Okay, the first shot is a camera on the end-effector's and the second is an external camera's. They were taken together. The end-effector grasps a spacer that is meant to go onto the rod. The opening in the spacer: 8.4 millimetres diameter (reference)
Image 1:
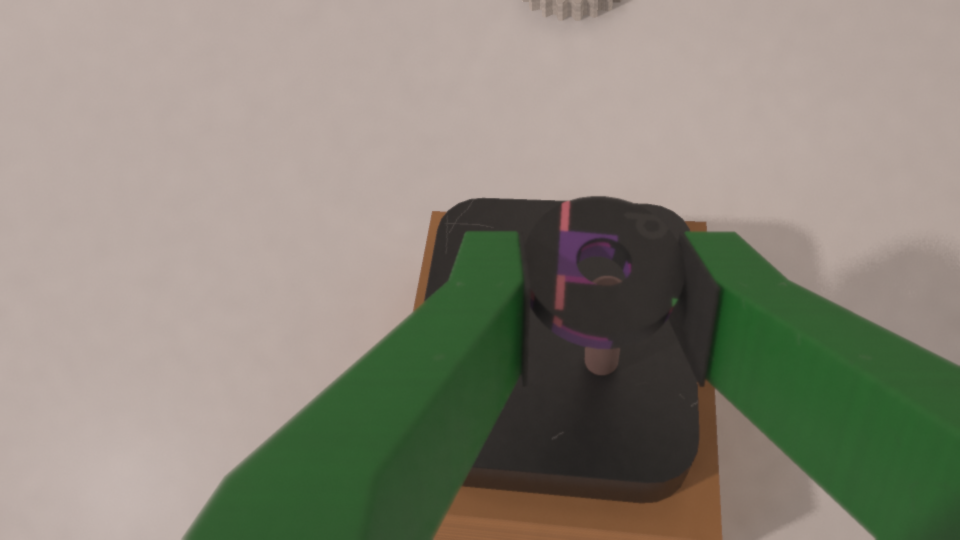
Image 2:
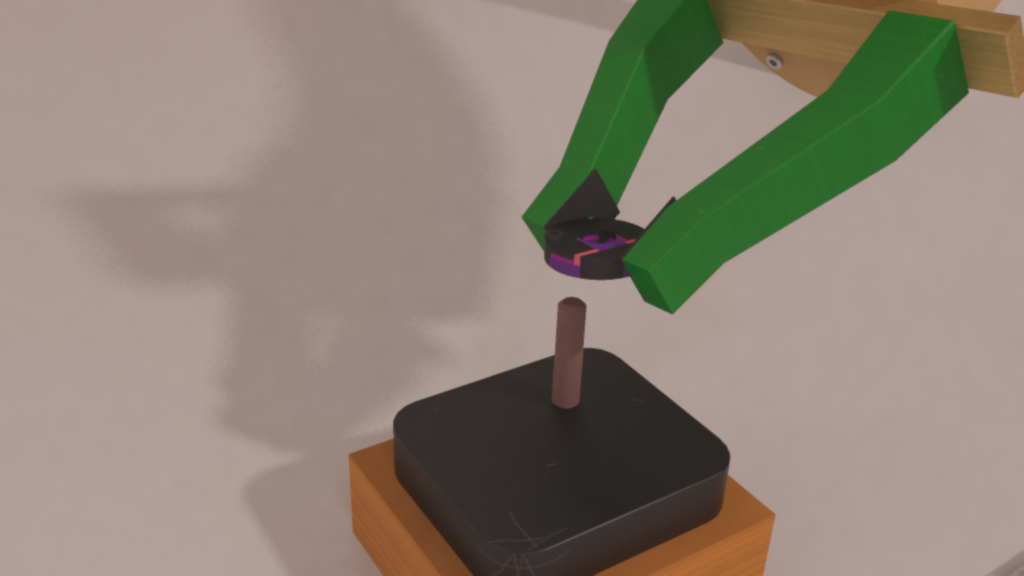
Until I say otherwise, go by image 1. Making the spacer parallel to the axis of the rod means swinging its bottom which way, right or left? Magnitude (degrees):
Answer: 6° right
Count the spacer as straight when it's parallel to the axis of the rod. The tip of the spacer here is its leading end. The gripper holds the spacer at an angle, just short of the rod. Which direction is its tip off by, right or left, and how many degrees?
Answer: Left, 6 degrees
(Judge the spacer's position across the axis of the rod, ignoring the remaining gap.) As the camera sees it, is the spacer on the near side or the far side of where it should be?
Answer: the near side
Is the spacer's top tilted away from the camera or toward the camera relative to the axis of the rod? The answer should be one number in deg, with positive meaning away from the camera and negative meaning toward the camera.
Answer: -1
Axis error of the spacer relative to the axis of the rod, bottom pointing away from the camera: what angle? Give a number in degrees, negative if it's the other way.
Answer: 1
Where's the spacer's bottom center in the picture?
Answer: (598, 279)
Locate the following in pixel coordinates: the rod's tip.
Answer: (608, 289)
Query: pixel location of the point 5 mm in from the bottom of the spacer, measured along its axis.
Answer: (603, 262)
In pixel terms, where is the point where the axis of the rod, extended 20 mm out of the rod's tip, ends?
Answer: (614, 220)
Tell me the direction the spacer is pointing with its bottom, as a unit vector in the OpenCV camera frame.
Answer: [0.00, 0.51, 0.86]
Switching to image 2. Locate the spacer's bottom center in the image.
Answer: (597, 259)
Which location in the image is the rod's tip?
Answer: (572, 301)
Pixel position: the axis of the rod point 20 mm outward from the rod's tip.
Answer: (578, 224)
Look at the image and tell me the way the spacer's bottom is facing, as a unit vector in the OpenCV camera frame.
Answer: [0.00, 0.91, 0.41]
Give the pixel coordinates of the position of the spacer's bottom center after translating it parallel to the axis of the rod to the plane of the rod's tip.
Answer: (593, 300)
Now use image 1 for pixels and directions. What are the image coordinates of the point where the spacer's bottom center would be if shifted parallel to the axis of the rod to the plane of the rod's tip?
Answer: (596, 313)
